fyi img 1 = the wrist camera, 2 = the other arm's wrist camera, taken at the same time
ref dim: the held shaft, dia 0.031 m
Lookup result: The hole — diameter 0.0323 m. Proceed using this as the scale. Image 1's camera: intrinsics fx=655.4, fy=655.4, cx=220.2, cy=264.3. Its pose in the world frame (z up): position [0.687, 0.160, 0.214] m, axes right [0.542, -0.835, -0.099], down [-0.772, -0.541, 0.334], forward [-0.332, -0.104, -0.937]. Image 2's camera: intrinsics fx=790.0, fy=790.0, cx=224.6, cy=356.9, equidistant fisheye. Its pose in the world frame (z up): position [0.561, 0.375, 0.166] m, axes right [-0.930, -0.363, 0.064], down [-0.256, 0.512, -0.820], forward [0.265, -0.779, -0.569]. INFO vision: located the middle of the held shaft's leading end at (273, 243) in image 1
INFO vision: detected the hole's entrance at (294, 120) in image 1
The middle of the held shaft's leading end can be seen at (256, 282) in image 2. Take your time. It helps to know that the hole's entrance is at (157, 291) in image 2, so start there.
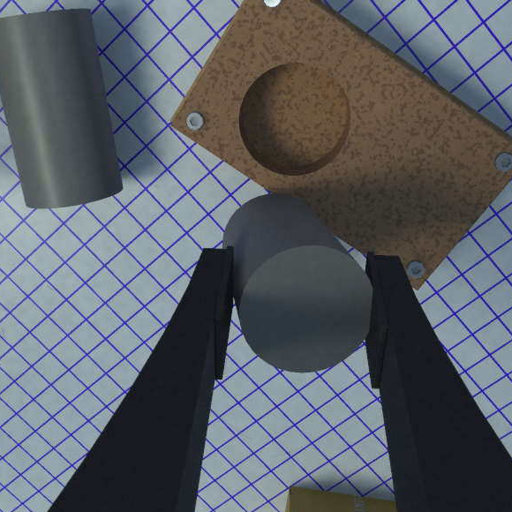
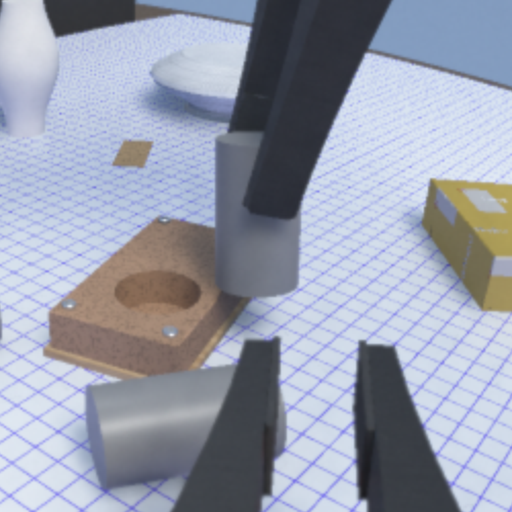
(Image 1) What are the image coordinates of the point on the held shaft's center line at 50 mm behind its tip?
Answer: (304, 304)
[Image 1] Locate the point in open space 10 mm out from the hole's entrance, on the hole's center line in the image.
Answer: (294, 125)
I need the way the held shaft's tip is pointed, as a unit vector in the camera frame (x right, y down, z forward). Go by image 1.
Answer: [-0.07, -0.31, 0.95]
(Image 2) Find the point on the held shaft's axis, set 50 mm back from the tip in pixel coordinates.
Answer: (259, 149)
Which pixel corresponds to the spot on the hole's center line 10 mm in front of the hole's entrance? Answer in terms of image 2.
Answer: (158, 267)
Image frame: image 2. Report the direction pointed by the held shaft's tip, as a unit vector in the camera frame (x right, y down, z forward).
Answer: [-0.01, 0.90, 0.43]
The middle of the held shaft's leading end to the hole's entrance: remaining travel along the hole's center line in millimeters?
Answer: 4.8 mm
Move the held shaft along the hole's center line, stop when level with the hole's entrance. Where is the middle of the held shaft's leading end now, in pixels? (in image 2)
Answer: (255, 293)
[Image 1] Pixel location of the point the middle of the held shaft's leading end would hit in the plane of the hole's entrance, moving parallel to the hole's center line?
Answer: (273, 239)
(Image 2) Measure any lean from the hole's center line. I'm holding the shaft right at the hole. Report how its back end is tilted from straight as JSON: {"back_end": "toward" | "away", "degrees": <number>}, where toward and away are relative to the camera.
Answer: {"back_end": "away", "degrees": 9.1}
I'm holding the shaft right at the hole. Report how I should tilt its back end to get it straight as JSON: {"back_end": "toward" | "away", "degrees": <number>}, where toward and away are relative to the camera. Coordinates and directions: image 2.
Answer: {"back_end": "toward", "degrees": 9.1}
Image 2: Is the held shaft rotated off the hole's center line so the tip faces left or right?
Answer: right
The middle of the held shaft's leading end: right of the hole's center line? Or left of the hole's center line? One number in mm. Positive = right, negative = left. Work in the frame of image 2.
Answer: 36.4
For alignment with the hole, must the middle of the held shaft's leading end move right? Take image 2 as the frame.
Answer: no
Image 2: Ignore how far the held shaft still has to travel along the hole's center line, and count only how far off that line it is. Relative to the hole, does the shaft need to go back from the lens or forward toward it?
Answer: Forward toward the lens, 2.7 mm.
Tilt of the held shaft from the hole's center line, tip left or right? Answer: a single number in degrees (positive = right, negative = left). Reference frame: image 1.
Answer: -9.5
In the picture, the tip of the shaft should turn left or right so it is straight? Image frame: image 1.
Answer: right
